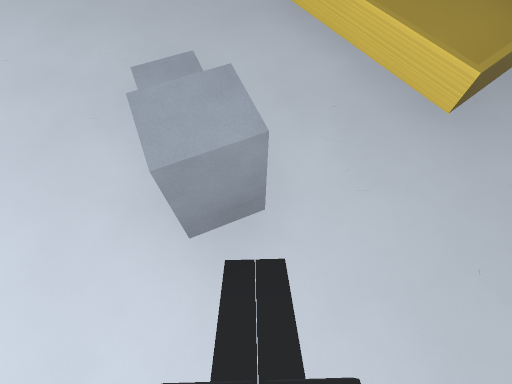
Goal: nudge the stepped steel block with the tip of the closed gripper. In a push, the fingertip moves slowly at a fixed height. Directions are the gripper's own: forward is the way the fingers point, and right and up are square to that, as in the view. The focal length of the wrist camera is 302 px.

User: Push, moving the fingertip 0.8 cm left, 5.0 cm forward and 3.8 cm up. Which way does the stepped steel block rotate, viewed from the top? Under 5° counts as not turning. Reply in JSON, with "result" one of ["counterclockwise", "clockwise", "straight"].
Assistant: {"result": "counterclockwise"}

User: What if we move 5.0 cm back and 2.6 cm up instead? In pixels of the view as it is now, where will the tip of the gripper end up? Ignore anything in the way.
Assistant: [256, 337]

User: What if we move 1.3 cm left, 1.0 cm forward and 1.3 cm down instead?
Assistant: [224, 280]

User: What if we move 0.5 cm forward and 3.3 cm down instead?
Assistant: [256, 325]

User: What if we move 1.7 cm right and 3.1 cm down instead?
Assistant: [298, 331]

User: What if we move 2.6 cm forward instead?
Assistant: [254, 232]

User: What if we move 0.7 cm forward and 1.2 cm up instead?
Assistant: [254, 232]
